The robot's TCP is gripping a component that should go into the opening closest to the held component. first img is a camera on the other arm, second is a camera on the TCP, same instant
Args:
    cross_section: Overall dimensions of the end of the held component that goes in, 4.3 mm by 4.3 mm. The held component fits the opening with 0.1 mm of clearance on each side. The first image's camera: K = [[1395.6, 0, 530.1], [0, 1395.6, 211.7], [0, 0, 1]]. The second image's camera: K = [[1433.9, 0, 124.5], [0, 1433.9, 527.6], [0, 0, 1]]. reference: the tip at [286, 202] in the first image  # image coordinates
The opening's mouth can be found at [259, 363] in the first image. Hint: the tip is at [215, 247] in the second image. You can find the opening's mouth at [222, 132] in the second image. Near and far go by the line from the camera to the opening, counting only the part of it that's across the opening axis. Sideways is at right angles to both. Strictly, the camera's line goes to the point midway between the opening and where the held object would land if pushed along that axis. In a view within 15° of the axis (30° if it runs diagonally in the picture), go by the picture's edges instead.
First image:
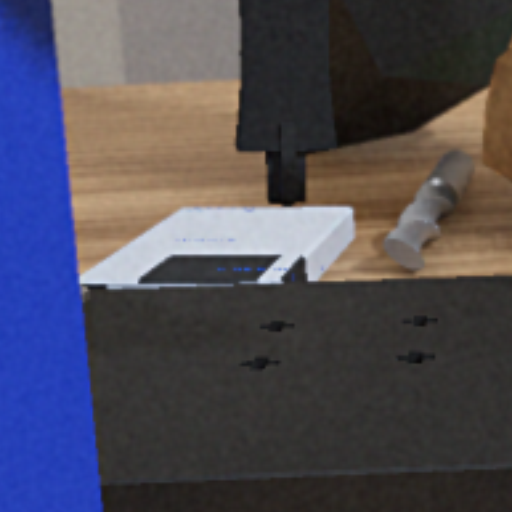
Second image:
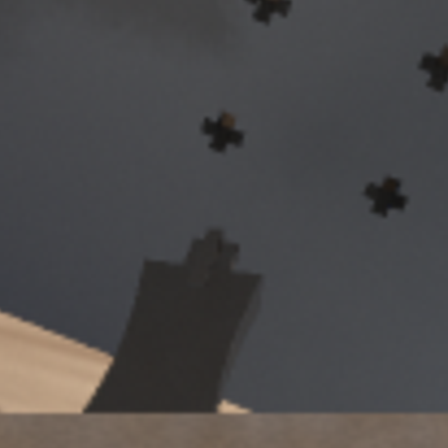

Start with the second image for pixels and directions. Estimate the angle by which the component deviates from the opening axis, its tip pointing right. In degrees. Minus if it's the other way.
-3
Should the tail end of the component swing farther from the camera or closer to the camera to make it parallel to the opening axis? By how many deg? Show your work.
Tip at [215, 247]
20 mm back along its center line: [168, 377]
If it were straight, that would be at [158, 369]
The difference has a component of 3.1 px farther from the camera
At about 9.54 px/mm, that's 3.1 / 9.54 = 0.3 mm
Its tail end leans asin(0.3 / 20) = 1° that way, so its tip points closer to the camera
So: closer, 1°
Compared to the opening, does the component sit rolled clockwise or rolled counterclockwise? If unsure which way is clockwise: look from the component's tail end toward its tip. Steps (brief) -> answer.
Across its tip, its midline runs from [193, 244] to [238, 250]
Matched to the opening, that would run from [194, 239] to [237, 254]
So it's rolled about 15° counterclockwise
So: counterclockwise
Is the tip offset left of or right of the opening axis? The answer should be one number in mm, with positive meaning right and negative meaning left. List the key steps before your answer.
Tip at [215, 247], opening at [222, 132]
Gap along the axis ≈ 18.9 mm
Pushed straight in, it lands at [260, 153]
Its miss has a component of 43.1 px right
Scale that way ≈ 9.84 px/mm
Offset = 43.1 / 9.84 = 4.4 mm
So: 4.4
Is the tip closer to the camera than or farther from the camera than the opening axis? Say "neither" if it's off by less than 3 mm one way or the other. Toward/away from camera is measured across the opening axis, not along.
neither
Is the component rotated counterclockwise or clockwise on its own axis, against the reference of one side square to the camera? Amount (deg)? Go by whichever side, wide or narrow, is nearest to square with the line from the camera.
counterclockwise, 15°
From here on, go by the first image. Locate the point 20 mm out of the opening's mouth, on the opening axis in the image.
[247, 192]
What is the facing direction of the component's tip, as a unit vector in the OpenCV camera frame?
[-0.03, 0.97, 0.24]
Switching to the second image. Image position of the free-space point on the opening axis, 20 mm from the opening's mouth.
[171, 230]
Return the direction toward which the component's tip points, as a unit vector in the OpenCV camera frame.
[0.24, -0.68, 0.70]
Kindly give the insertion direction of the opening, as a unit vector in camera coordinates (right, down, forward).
[0.28, -0.64, 0.71]
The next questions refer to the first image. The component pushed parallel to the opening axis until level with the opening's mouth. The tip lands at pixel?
[297, 363]
